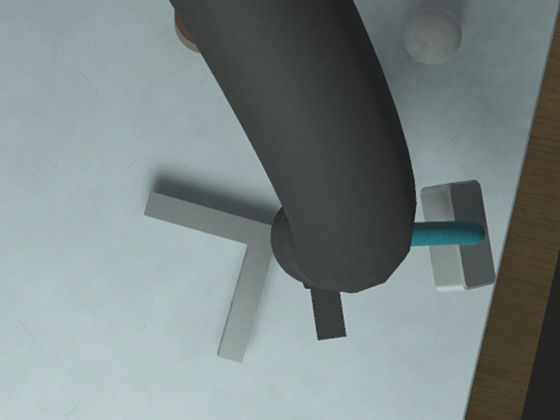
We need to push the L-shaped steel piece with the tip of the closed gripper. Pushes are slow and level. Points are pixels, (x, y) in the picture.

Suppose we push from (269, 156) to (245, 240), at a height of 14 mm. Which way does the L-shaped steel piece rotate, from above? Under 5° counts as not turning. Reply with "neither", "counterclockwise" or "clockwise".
clockwise
